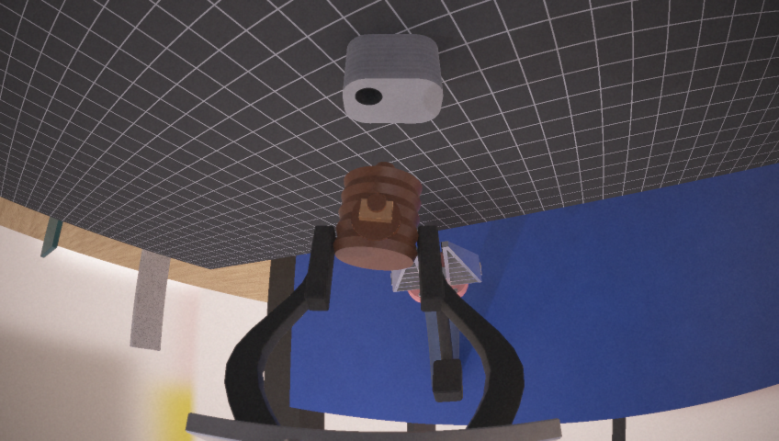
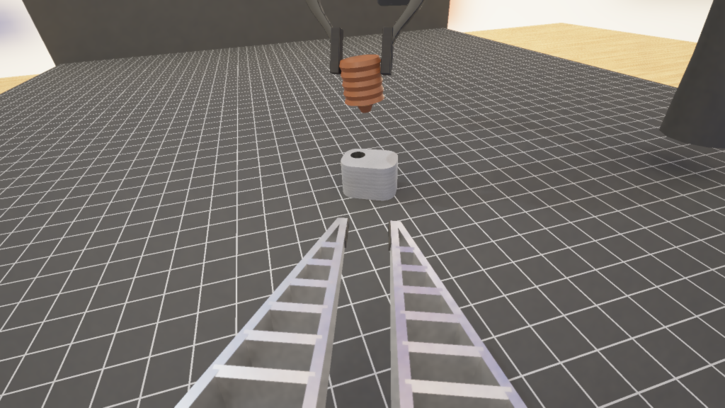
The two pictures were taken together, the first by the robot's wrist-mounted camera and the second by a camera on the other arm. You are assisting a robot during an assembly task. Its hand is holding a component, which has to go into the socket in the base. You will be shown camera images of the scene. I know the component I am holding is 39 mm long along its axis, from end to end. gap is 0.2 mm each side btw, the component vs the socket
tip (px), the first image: [385, 166]
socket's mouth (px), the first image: [368, 96]
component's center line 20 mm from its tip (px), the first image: [379, 211]
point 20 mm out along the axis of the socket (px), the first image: [367, 132]
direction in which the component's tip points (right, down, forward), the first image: [0.10, -0.92, 0.38]
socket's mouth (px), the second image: [357, 154]
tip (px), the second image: [365, 111]
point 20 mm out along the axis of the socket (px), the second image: [356, 132]
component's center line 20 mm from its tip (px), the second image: [362, 85]
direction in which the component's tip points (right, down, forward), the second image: [0.13, 0.85, 0.52]
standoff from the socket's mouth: 37.7 mm
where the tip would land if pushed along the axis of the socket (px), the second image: [367, 154]
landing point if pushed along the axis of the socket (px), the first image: [385, 94]
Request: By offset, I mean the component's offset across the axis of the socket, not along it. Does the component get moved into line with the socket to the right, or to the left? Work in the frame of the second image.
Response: left
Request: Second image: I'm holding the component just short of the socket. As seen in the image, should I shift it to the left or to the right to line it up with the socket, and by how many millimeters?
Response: To the left, 7.9 mm
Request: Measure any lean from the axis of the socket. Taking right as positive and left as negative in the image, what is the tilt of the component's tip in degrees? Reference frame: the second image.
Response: 5°
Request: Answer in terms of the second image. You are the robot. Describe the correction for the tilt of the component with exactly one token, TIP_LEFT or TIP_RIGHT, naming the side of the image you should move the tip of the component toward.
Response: TIP_LEFT
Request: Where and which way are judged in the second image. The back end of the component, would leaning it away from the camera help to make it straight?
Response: No
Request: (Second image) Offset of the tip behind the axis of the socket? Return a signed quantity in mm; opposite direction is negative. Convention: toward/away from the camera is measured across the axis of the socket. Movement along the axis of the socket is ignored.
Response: -0.5
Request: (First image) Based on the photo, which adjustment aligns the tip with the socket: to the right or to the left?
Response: left
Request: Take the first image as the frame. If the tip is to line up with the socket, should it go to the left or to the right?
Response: left
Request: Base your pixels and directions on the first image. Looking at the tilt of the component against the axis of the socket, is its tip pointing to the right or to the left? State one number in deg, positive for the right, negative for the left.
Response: 6
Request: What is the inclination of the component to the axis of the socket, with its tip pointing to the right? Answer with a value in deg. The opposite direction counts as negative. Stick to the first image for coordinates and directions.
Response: 6
